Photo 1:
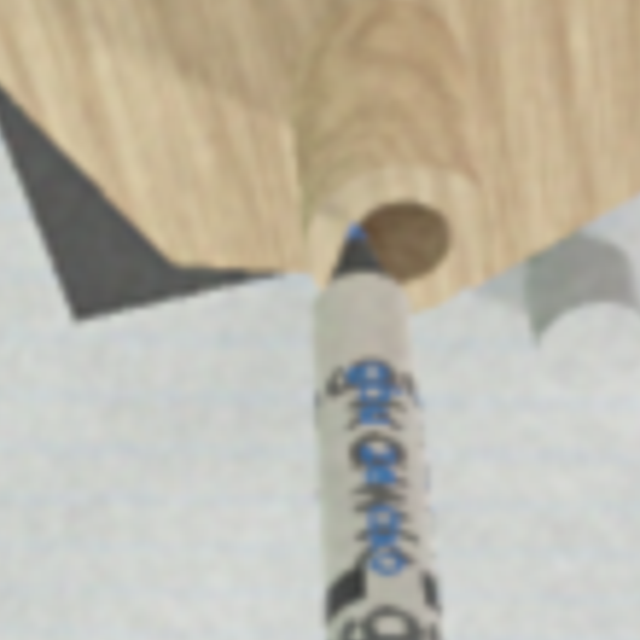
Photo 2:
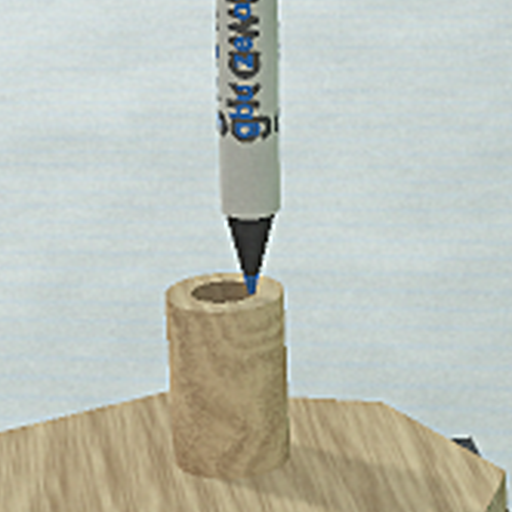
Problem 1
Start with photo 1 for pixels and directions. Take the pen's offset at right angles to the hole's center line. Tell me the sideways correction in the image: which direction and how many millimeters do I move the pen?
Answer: Right, 4.4 mm
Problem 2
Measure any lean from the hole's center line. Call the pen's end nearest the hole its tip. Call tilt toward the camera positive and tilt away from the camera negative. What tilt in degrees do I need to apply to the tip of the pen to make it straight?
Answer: +5°
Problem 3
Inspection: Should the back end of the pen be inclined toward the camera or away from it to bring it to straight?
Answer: The back end should be inclined 5° away from the camera.
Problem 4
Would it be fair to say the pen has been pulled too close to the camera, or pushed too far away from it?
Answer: pulled
